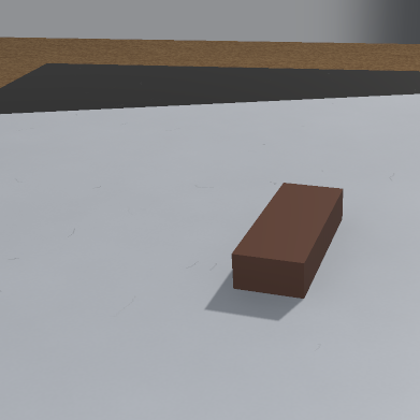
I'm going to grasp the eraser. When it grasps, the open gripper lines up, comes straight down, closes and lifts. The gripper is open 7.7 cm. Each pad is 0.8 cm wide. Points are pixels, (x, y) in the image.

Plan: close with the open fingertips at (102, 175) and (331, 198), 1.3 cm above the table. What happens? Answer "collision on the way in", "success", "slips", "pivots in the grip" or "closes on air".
closes on air
